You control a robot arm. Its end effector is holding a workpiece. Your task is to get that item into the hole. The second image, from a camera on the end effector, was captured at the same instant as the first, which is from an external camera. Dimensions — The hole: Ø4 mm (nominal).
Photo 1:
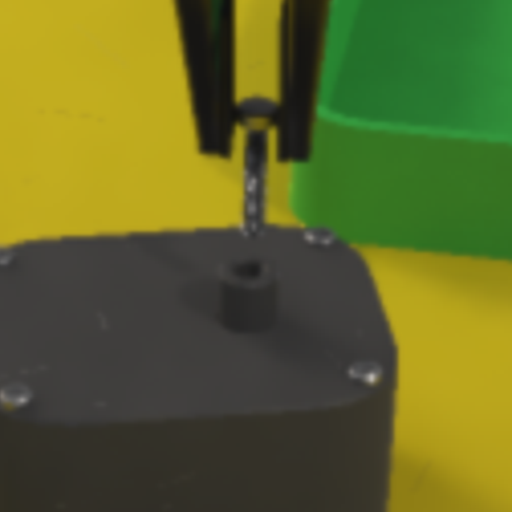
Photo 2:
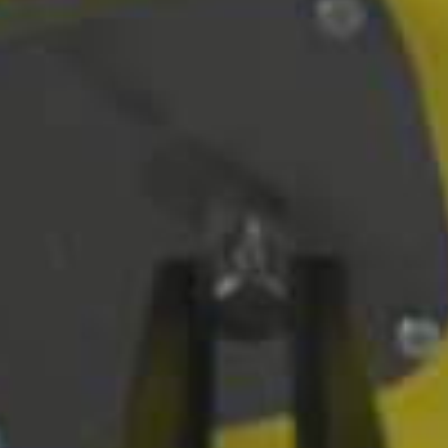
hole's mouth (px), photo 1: (248, 268)
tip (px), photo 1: (253, 231)
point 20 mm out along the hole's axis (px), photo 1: (252, 129)
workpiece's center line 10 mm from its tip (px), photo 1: (255, 161)
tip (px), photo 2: (252, 235)
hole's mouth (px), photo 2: (250, 250)
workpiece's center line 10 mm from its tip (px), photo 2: (252, 276)
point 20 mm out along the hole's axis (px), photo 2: (248, 351)
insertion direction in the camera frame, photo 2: [0.00, -0.26, 0.97]
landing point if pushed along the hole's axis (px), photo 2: (253, 220)
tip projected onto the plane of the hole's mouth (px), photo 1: (252, 256)
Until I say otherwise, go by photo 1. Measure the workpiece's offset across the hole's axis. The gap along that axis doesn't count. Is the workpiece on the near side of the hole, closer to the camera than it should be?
No
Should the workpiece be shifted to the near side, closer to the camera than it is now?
Yes
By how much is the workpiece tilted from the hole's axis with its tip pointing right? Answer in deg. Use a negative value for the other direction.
0
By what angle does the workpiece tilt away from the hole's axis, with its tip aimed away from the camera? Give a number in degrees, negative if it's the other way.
-3
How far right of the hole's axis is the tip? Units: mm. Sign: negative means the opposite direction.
+0.5
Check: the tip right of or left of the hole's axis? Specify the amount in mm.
0.5 mm right
